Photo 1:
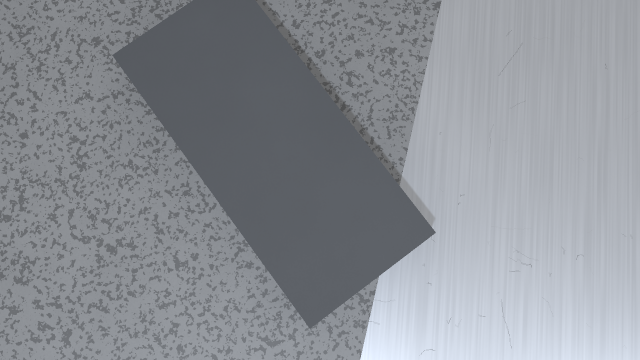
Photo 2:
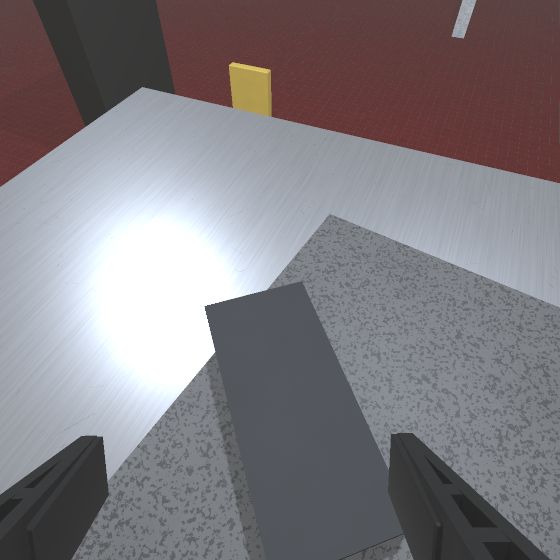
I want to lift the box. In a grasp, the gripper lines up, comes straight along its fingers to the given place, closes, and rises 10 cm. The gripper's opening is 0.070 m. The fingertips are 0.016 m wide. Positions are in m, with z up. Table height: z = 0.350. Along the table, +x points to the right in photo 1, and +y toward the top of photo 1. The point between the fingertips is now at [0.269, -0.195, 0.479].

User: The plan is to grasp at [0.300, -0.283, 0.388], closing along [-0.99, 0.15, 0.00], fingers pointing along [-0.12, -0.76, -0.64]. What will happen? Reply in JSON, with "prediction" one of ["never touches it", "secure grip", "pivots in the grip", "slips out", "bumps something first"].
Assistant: {"prediction": "never touches it"}
